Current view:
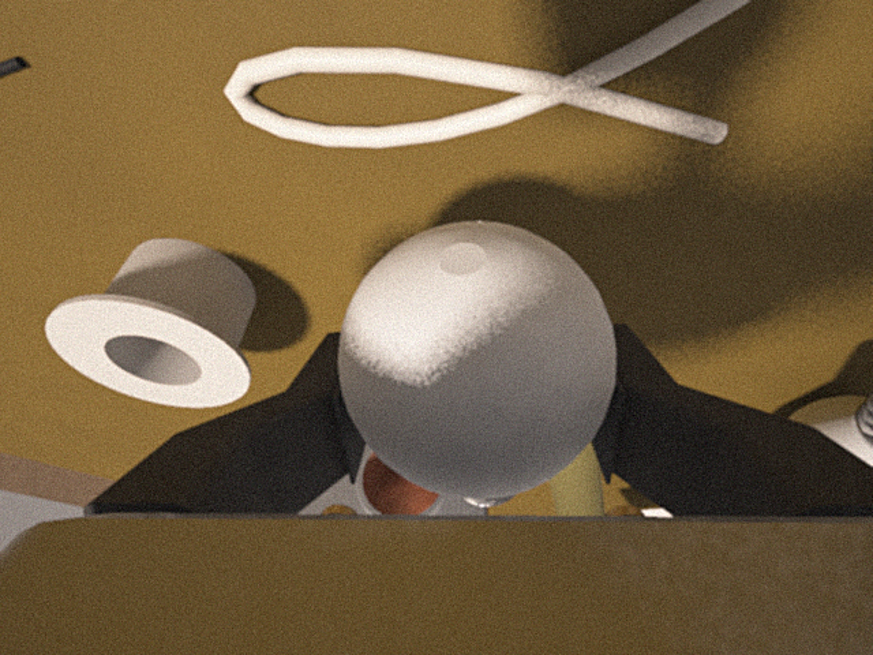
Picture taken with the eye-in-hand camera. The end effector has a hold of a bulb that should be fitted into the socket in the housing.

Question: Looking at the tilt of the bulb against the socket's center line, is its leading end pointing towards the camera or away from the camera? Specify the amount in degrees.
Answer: 1° towards
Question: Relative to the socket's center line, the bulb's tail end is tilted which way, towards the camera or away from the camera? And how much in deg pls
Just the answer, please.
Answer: 1° away
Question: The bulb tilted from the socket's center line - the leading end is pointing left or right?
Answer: Right
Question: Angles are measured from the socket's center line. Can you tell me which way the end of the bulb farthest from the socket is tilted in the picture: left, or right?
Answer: Left
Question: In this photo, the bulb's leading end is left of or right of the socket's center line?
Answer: Right
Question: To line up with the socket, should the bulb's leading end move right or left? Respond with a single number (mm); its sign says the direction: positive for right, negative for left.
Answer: -26.2
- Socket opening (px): (403, 474)
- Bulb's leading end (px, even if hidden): (486, 466)
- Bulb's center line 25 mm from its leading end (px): (482, 430)
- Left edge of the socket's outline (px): (362, 482)
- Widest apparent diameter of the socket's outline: 85 px
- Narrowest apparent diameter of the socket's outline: 79 px
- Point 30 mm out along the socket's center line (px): (387, 432)
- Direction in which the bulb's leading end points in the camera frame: [0.13, 0.63, 0.76]
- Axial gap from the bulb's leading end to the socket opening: 0.7 mm
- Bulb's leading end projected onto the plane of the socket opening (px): (486, 467)
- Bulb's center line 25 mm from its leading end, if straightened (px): (486, 430)
